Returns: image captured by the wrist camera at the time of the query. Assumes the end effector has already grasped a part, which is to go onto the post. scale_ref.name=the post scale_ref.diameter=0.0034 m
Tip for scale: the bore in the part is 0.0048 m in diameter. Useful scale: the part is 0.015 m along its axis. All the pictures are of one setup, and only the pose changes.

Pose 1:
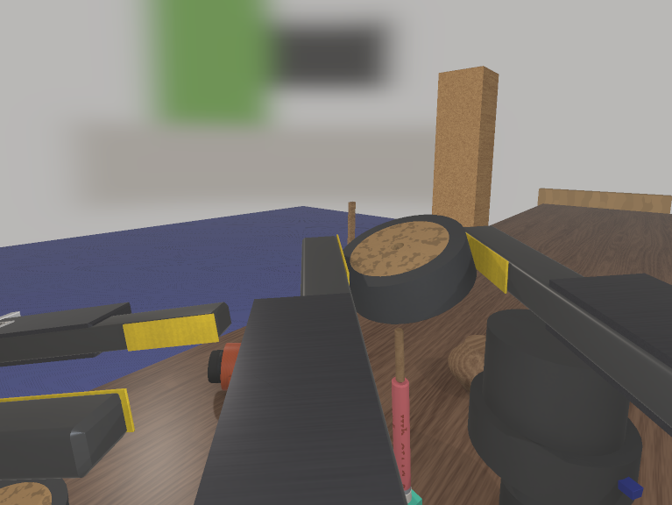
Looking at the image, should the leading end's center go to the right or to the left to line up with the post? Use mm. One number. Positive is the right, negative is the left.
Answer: -4.2
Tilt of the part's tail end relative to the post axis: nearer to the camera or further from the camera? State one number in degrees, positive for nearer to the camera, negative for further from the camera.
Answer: 12
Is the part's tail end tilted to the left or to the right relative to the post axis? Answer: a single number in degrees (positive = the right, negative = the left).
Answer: -16
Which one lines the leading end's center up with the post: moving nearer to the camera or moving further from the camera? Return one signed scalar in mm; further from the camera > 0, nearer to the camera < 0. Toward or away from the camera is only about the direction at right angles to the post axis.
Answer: -3.0
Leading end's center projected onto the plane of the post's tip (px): (410, 326)
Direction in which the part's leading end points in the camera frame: [0.37, 0.88, 0.29]

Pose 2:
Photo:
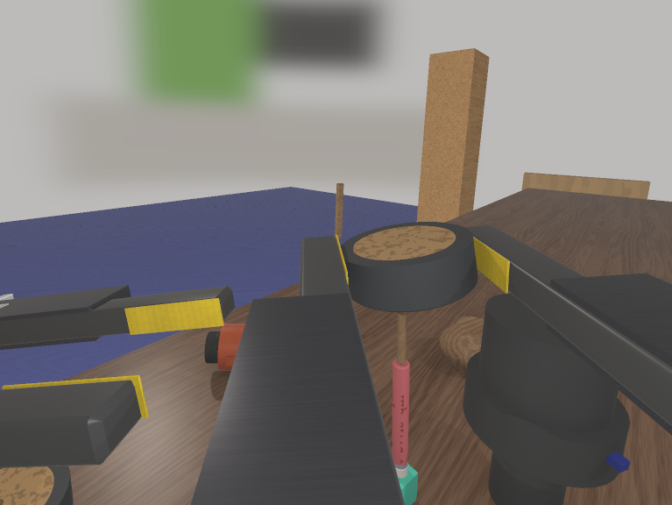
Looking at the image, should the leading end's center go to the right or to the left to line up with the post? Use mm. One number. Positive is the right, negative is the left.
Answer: -2.2
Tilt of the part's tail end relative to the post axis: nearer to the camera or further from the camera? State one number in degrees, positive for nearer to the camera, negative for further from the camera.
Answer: -1
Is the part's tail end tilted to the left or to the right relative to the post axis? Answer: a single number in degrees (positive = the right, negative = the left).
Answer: -9
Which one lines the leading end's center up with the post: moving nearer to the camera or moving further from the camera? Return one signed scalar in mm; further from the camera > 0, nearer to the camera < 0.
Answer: 1.0
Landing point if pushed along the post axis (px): (408, 315)
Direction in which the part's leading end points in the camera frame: [0.20, 0.97, 0.17]

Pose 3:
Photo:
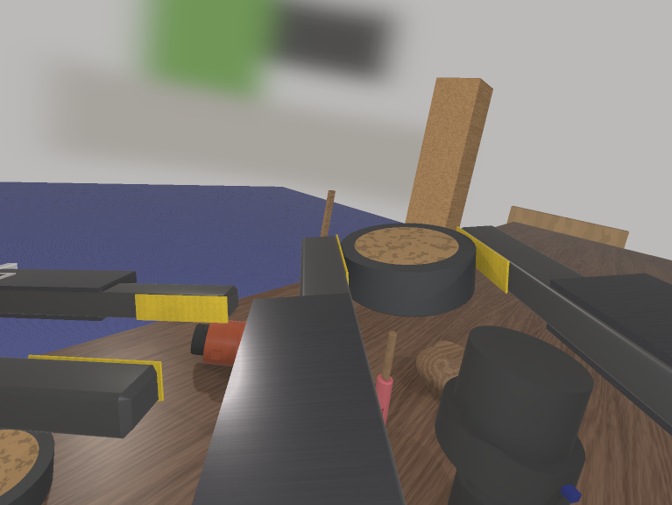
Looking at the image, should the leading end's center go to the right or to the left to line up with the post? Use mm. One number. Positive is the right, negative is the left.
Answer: -1.5
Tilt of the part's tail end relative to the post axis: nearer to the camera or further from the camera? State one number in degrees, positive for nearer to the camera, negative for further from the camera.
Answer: 5
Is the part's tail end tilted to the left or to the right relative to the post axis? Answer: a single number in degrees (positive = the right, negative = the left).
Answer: -9
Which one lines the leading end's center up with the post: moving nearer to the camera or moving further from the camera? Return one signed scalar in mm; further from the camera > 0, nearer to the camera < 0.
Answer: 7.9
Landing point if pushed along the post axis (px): (395, 344)
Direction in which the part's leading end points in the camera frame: [0.08, 0.96, 0.25]

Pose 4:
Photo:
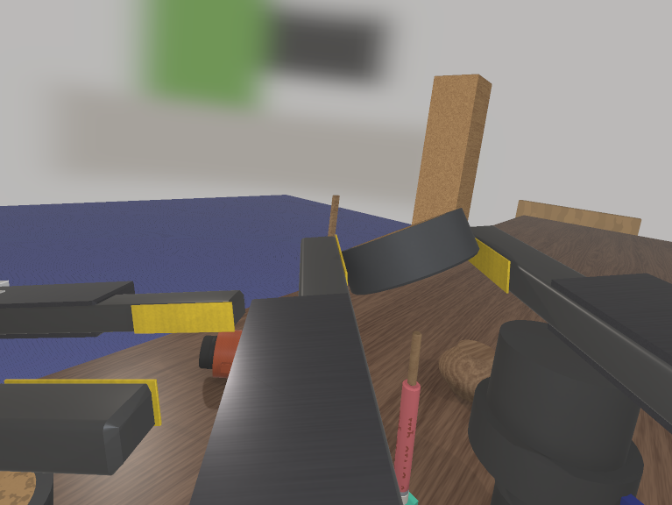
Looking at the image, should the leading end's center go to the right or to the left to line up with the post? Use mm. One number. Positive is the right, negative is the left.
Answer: 3.5
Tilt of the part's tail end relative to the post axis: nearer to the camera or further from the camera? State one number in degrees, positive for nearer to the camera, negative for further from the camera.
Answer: -13
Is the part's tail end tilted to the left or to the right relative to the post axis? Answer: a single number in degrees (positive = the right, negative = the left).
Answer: -28
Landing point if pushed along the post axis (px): (407, 331)
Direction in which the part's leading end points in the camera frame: [0.34, 0.93, -0.14]
